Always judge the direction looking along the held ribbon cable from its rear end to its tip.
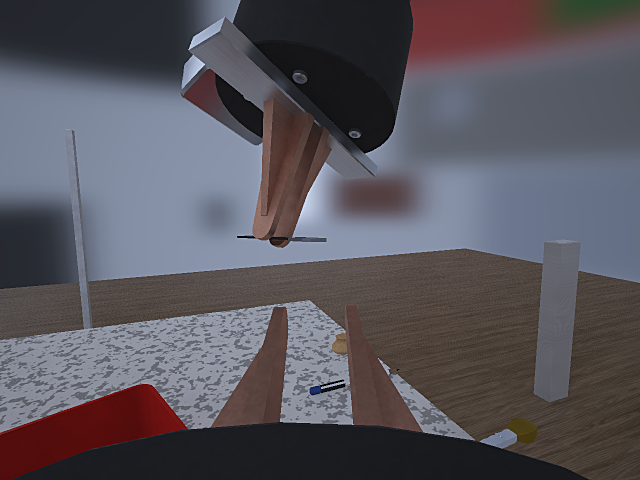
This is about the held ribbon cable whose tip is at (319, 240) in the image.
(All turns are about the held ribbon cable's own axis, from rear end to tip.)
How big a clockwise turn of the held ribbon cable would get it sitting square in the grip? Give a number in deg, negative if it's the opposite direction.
-19
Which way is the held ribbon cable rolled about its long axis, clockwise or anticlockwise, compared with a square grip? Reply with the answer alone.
clockwise
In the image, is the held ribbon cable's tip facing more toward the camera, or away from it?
toward
